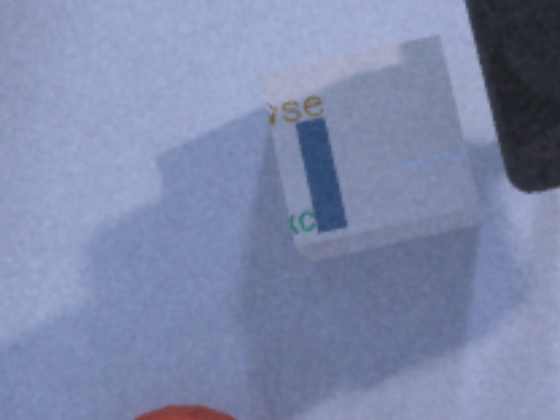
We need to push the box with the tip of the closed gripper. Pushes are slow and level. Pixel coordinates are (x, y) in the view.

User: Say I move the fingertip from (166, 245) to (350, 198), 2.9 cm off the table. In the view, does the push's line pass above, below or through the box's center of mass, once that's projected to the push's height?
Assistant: Below it

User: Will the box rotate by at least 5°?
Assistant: Yes
